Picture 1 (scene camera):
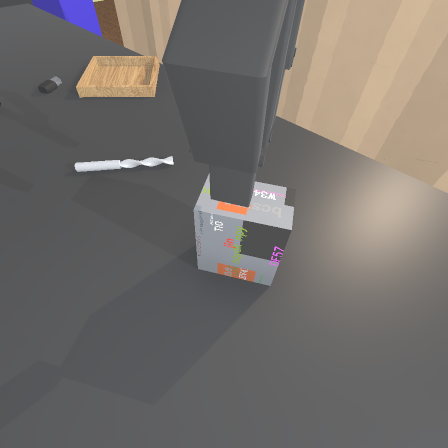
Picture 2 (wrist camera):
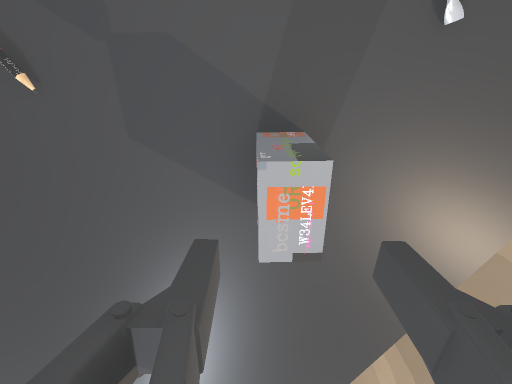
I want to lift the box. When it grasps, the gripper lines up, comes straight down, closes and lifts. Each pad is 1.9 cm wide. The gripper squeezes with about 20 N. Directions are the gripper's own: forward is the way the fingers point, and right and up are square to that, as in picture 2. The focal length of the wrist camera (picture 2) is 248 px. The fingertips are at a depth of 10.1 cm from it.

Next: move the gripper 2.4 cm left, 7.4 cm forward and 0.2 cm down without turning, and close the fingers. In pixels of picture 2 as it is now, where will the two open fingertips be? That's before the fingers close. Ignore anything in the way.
[197, 189] and [291, 190]

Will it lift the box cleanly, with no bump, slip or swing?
No.
